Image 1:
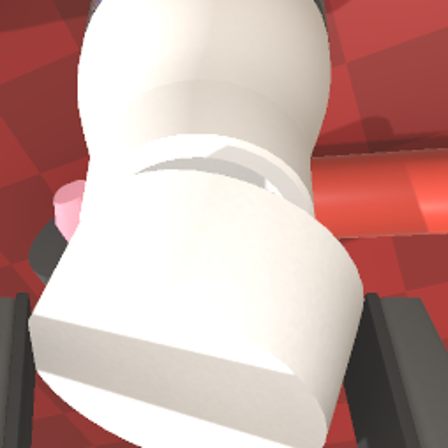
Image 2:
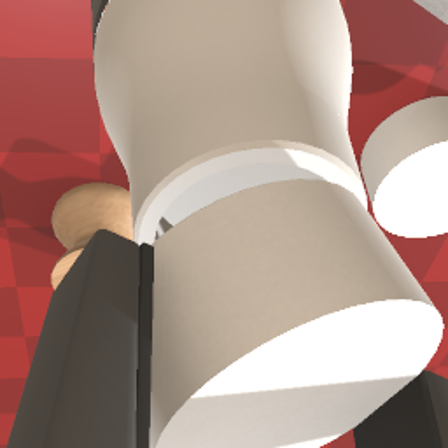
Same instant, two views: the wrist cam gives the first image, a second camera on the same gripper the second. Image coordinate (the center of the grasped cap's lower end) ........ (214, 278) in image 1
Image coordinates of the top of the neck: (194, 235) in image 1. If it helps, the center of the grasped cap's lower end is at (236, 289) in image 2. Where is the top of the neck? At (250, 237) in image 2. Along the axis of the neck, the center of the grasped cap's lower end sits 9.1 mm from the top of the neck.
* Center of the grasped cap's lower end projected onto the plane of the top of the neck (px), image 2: (228, 237)
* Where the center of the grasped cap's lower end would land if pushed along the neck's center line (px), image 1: (215, 229)
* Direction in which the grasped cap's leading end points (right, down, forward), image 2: [-0.38, -0.81, 0.44]

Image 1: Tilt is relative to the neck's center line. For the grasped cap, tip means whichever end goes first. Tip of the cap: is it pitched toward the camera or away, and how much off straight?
Toward, 6°

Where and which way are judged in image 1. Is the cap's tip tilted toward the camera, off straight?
Yes.
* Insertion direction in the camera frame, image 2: [-0.08, -0.86, 0.51]

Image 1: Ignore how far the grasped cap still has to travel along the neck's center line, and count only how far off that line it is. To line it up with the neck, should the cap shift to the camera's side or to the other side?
the other side

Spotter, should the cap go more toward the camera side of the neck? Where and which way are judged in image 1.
No
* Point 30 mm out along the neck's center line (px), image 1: (186, 418)
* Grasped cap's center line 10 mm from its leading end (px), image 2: (270, 350)

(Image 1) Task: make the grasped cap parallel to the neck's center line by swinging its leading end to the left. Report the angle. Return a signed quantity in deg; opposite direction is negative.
17

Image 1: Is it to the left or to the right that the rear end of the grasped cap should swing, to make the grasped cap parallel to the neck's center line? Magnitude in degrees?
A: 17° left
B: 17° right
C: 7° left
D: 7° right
B
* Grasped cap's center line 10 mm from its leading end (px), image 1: (189, 340)
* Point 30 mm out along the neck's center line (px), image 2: (284, 430)

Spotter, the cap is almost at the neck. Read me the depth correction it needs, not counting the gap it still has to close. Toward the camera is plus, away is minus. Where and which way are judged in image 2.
-0.8 mm

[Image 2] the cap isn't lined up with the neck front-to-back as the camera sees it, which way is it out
forward, toward the camera
